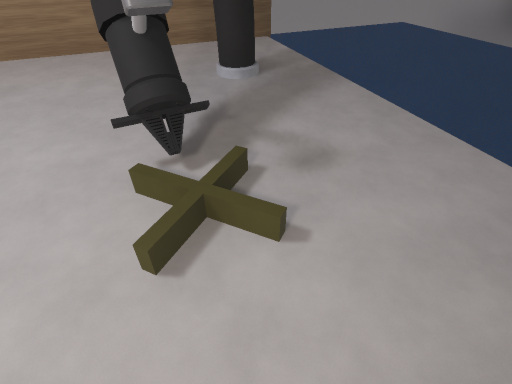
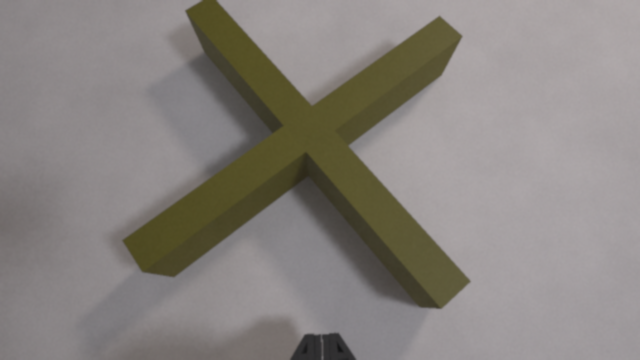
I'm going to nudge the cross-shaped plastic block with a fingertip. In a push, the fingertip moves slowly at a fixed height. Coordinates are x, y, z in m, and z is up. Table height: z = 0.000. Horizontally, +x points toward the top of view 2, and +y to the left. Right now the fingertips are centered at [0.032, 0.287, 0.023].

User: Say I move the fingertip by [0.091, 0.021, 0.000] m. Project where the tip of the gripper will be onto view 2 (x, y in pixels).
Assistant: [273, 119]

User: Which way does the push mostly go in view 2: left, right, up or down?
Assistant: up

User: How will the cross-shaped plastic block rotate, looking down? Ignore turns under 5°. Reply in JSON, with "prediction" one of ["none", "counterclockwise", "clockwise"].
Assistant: {"prediction": "clockwise"}
